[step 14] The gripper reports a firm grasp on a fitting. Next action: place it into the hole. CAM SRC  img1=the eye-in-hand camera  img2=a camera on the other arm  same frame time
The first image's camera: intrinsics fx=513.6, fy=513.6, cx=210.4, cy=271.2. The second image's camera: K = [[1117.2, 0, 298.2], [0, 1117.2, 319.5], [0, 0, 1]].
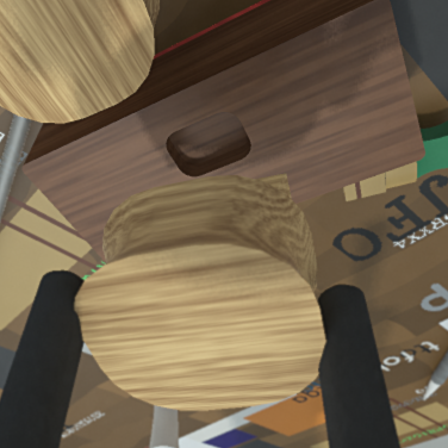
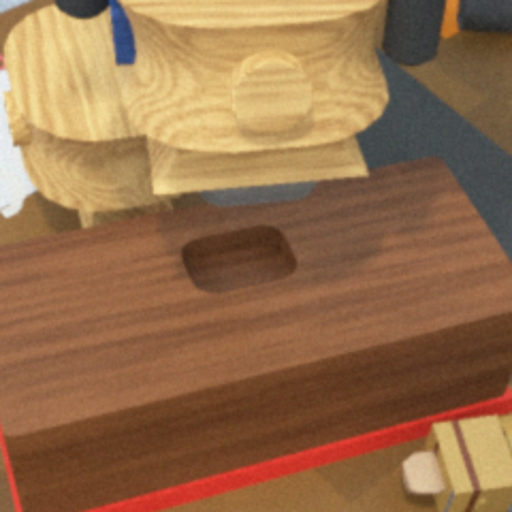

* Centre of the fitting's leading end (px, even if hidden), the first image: (217, 212)
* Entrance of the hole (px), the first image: (208, 146)
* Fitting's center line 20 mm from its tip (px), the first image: (212, 255)
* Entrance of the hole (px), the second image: (239, 258)
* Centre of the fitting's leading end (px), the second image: (255, 179)
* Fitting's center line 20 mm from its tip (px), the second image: (253, 98)
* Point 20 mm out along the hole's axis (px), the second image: (240, 196)
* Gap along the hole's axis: 29 mm
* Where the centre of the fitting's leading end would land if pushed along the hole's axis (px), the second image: (251, 271)
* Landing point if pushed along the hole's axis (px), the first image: (219, 155)

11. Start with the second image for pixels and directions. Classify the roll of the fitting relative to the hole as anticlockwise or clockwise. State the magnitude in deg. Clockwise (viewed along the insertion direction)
11° clockwise

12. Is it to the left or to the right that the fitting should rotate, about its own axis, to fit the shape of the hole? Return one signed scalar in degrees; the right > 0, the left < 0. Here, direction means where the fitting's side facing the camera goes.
+11

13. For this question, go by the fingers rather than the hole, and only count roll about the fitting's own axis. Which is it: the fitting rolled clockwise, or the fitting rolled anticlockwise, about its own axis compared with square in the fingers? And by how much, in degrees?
18° anticlockwise

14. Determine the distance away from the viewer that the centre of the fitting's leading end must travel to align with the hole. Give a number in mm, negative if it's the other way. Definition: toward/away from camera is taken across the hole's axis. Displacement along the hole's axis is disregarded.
+4

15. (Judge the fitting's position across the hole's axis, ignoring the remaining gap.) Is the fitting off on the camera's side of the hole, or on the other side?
the camera's side

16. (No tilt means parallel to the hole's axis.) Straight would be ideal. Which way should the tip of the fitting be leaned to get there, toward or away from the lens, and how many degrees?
Away from the lens, 6°

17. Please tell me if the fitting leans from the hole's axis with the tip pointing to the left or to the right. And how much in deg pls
3° right

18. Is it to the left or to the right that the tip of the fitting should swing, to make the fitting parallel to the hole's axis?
Left

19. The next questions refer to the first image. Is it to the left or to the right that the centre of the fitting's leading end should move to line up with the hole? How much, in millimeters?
4 mm left
